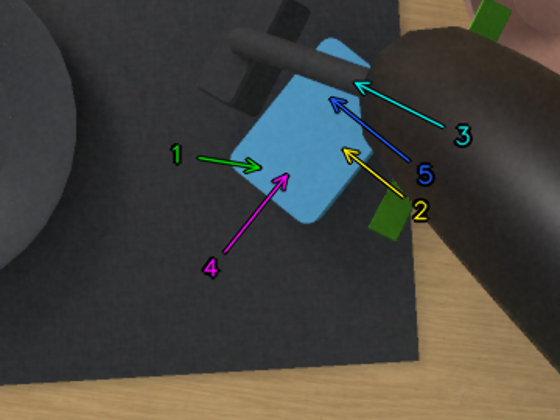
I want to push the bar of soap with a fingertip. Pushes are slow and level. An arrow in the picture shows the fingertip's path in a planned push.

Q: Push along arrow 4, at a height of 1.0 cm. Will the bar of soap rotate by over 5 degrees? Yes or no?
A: No
